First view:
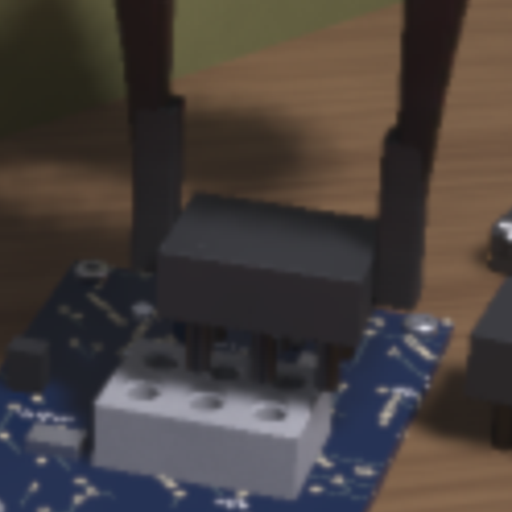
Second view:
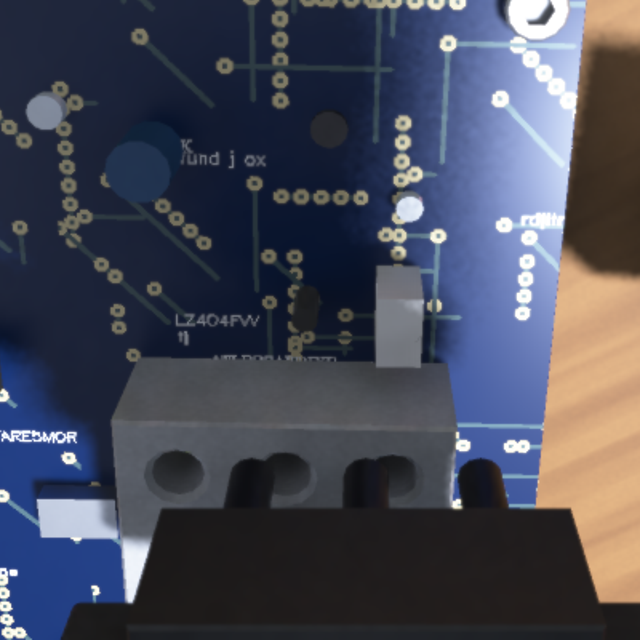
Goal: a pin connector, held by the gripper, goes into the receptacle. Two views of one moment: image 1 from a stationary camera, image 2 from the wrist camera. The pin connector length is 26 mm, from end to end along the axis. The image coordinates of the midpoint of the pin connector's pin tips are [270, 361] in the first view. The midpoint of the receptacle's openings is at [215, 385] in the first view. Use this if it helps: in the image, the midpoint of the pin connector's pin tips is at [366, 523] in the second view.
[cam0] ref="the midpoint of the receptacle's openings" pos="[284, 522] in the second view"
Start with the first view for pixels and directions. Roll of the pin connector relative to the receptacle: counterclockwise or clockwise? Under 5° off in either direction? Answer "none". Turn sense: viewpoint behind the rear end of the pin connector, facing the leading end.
none
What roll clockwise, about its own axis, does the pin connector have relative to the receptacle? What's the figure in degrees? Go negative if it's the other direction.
-1
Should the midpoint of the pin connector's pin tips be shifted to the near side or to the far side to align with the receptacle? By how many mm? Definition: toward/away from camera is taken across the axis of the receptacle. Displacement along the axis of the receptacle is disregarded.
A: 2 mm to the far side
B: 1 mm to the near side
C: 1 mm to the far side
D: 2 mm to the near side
D
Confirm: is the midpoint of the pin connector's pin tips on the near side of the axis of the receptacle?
No
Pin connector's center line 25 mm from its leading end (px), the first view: [275, 239]
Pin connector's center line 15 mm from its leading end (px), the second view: [366, 637]
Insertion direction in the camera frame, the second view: [0.00, -0.33, 0.95]
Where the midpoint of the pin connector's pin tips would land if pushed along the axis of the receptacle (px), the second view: [366, 494]
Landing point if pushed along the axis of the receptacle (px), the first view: [269, 383]
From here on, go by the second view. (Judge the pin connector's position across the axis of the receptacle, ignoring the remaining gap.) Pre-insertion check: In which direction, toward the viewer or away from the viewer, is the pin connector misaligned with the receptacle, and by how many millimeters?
Toward the viewer, 4 mm
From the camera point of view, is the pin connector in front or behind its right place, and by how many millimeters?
In front, 4 mm
